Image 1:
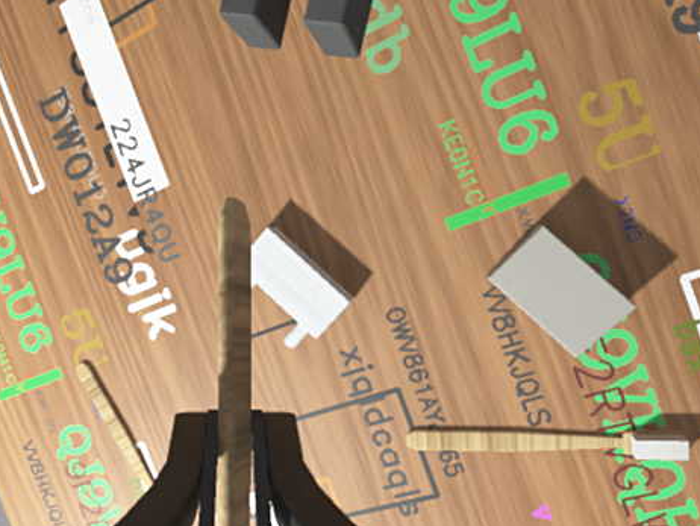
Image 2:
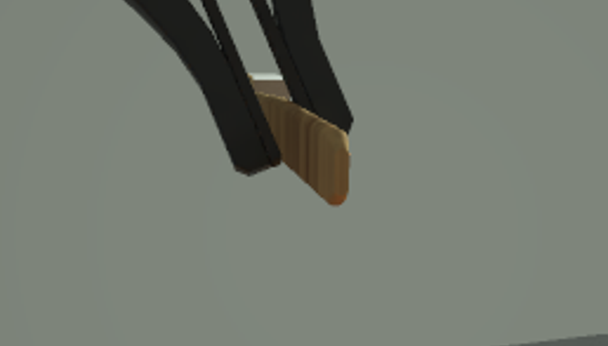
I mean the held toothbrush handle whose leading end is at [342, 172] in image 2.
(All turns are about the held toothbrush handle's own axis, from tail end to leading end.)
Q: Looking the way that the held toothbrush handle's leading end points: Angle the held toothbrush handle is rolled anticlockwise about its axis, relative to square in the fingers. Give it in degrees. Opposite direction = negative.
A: 21

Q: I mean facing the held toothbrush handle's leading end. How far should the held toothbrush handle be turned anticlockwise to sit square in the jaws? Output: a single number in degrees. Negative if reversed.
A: 21

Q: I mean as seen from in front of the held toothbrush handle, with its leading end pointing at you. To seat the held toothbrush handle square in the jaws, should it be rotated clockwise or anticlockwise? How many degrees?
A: anticlockwise, 21°
